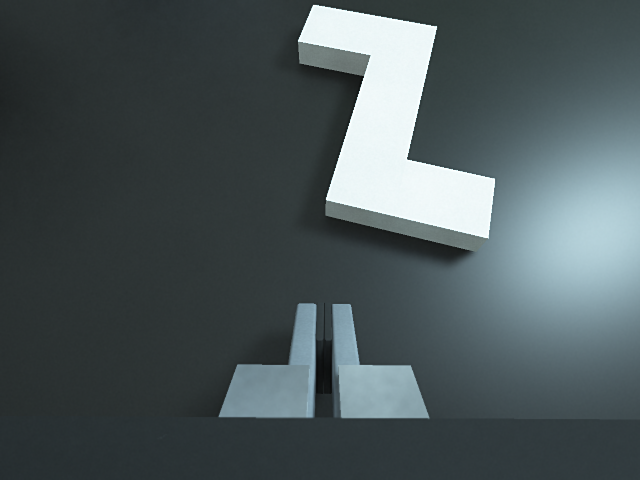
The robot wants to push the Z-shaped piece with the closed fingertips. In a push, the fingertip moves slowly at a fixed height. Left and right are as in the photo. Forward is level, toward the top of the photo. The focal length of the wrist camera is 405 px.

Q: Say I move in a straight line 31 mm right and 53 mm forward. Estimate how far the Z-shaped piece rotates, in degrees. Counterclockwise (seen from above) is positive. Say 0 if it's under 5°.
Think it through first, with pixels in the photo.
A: The push goes from (323, 326) to (402, 191).
In the photo, it goes mostly up.
The center of mass is at (385, 114).
The push's line passes right of the center of mass.
Pushing up, right of the center of mass, turns it counterclockwise.
Answer: 9

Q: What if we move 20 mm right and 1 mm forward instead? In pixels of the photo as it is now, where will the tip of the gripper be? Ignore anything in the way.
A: (381, 323)
